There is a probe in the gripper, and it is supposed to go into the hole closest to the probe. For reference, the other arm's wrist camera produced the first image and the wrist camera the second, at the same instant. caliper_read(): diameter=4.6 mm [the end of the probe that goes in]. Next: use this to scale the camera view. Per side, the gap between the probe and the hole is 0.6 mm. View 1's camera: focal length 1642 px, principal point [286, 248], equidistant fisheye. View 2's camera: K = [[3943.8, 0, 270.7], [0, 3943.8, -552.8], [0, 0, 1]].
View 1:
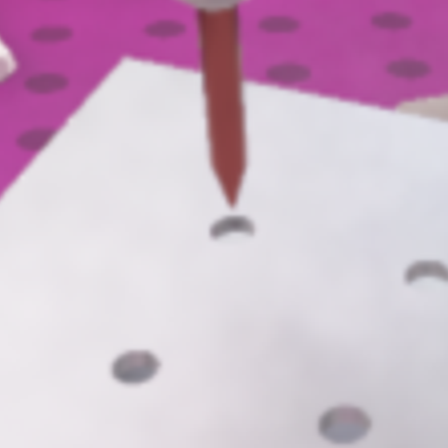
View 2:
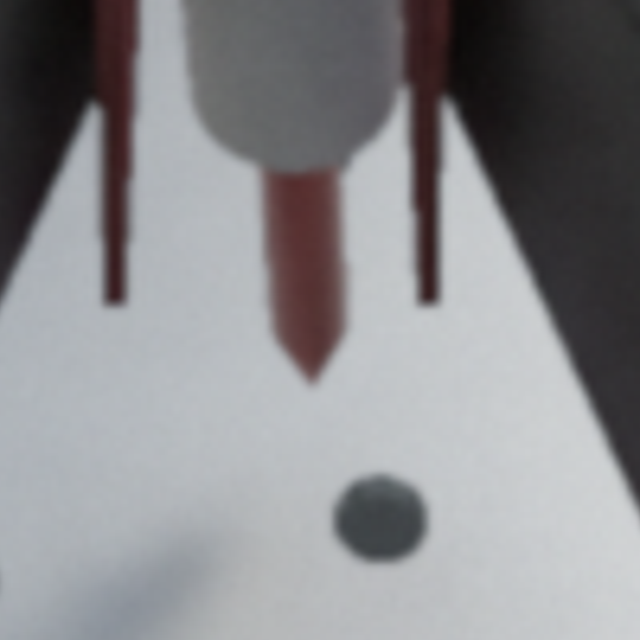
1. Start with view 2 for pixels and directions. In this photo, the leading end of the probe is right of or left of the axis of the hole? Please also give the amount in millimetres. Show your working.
Tip at [312, 381], hole at [380, 519]
Gap along the axis ≈ 8.0 mm
Pushed straight in, it lands at [311, 448]
Its miss has a component of 71.7 px left
Scale that way ≈ 16.92 px/mm
Offset = 71.7 / 16.92 = 4.2 mm
Answer: 4.2 mm left
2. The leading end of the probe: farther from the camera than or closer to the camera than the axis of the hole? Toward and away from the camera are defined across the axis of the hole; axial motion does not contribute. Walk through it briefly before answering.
View 2: tip at [312, 381], hole at [380, 519]
View 1: tip at [232, 208], hole at [232, 229]
Let g be the gap along the axis, d the offset away from view 2's camera, and s the offset to the right in view 2
s ≈ -4.2 mm
In view 2 it looks 7.5 mm out along the axis: 0.45 g + 0.89 d + 0.02 s = 7.5
In view 1 it looks 2.4 mm out along the axis: 0.78 g - 0.47 d + 0.41 s = 2.4
Solving: g = 8.0 mm, d = 4.5 mm
Answer: farther
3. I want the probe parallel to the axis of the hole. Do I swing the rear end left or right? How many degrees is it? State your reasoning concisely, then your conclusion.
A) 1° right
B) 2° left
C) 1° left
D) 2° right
Tip at [312, 381]
30 mm back along its center line: [296, 98]
If it were straight, that would be at [316, 98]
The difference has a component of 20.5 px left
At about 19.1 px/mm, that's 20.5 / 19.1 = 1.1 mm
Its rear end leans asin(1.1 / 30) = 2° that way, so its tip points right
Answer: D
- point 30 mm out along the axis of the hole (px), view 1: [208, 21]
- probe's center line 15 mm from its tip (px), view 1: [224, 104]
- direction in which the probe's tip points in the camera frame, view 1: [0.04, 0.75, 0.66]
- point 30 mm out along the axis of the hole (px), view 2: [392, 253]
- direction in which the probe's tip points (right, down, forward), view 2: [0.04, 0.67, 0.74]
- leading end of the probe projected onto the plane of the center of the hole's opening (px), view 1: [238, 261]
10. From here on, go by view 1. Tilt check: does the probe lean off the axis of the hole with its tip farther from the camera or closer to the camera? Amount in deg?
1° farther
